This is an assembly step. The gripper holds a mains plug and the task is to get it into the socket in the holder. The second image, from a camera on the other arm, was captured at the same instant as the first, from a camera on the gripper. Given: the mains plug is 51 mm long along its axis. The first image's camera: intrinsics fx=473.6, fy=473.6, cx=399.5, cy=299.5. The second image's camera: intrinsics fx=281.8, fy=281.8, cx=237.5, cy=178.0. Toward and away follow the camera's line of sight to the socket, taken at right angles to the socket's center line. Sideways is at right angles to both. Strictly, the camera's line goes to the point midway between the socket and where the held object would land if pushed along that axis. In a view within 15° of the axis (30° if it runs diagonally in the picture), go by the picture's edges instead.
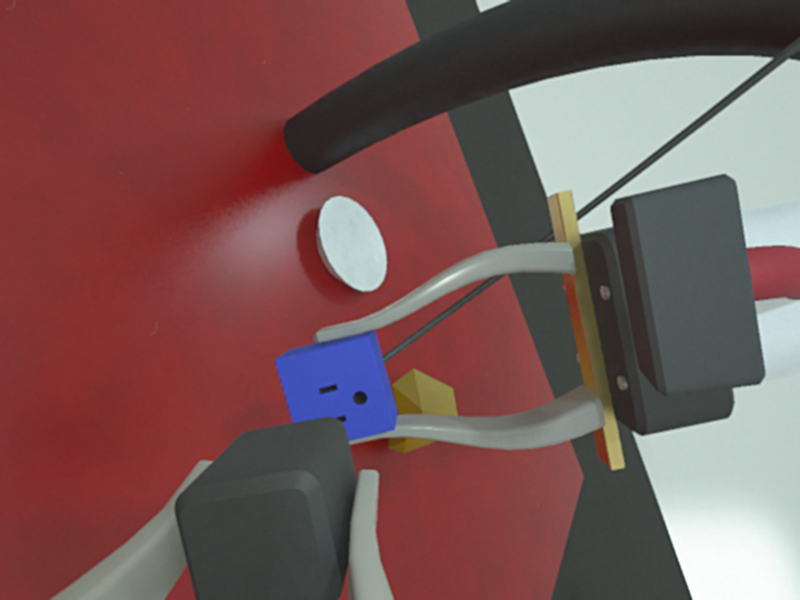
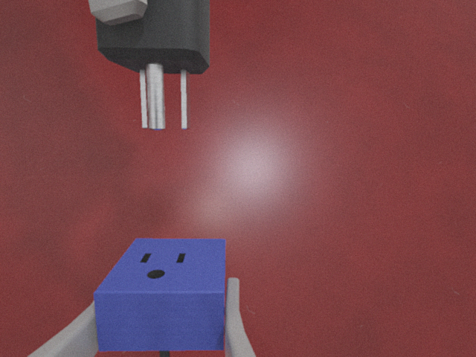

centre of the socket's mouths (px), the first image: (345, 401)
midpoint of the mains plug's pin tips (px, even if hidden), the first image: (317, 443)
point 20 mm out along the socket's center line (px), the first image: (335, 419)
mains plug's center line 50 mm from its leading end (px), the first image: (256, 552)
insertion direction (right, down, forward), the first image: [0.05, -0.09, 0.99]
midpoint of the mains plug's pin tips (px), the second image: (162, 129)
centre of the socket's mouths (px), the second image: (160, 264)
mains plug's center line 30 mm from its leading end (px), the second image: (159, 24)
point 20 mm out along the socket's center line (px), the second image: (158, 209)
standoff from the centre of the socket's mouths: 46.3 mm
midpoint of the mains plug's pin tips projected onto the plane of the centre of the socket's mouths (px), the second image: (167, 264)
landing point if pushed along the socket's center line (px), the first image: (343, 395)
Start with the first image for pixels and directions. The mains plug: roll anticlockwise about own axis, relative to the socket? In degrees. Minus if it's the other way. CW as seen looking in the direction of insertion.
-3.8
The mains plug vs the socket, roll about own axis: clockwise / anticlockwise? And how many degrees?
clockwise, 3.8°
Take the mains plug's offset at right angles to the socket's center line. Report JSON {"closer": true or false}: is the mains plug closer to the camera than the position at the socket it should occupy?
{"closer": true}
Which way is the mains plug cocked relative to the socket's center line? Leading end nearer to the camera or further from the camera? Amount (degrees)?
0.0°
